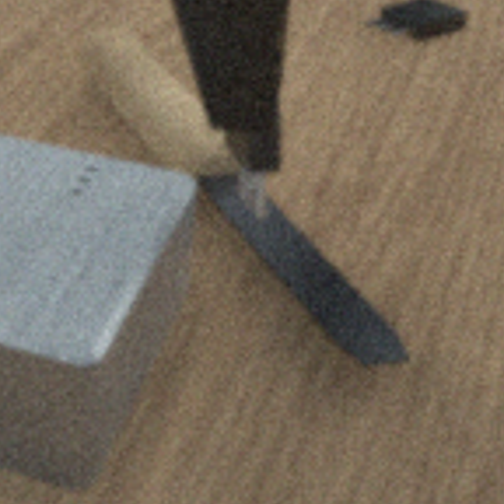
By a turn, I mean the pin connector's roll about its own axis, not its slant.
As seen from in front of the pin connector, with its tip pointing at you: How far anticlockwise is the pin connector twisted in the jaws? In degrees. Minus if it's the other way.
-22
